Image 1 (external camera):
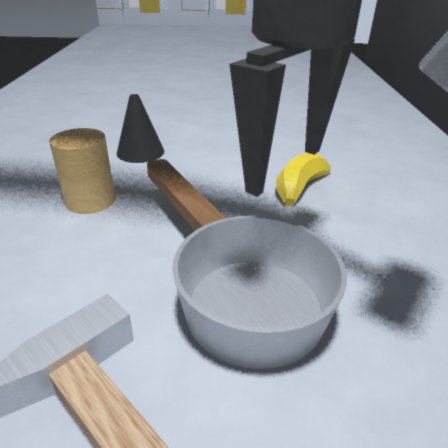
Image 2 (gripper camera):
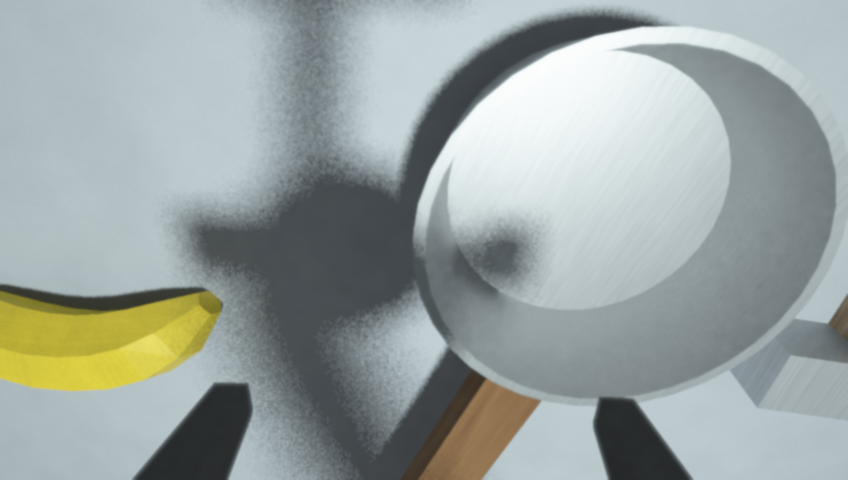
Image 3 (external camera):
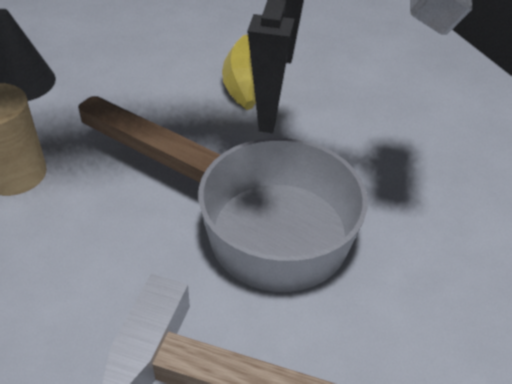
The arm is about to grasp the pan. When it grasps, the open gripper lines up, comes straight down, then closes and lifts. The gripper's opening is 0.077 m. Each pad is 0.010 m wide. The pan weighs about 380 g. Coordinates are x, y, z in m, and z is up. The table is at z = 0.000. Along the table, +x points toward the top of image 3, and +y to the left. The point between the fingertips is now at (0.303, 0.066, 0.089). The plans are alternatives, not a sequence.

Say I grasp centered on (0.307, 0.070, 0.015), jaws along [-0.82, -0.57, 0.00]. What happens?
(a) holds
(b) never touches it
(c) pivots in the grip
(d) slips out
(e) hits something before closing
c

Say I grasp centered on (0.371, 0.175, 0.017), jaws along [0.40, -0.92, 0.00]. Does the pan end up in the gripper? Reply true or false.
false

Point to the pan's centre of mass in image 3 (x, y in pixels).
(267, 212)

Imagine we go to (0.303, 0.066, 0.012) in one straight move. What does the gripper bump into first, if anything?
Nothing
